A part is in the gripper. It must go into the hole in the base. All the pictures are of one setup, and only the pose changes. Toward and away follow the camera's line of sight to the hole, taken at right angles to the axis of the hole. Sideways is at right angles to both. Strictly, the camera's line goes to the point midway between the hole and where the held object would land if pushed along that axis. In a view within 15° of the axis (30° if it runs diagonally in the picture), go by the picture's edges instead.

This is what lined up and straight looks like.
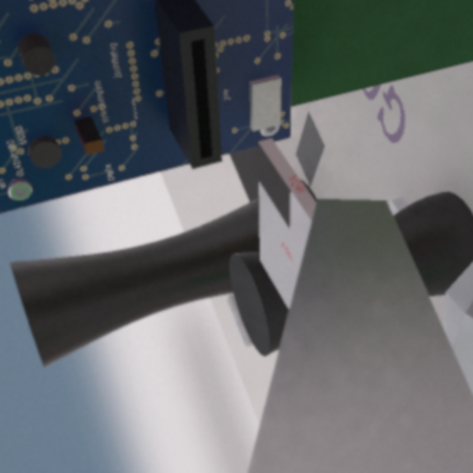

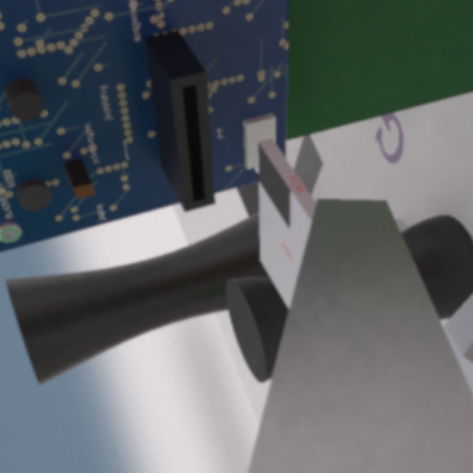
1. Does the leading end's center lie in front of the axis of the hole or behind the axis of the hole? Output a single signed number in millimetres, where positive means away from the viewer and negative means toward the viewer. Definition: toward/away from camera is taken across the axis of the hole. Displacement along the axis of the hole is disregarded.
-1
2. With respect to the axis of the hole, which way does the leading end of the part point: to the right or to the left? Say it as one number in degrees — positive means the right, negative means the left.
0
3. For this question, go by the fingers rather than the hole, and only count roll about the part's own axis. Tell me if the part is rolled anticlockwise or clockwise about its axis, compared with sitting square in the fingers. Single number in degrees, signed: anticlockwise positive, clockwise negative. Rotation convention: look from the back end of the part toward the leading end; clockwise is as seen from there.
0
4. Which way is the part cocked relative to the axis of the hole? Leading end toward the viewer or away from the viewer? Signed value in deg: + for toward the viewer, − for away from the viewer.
0
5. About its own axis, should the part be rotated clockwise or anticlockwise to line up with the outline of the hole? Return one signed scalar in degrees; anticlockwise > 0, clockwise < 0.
0
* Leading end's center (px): (265, 202)
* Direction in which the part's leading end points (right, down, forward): [-0.39, -0.70, 0.60]
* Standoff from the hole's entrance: 21 mm
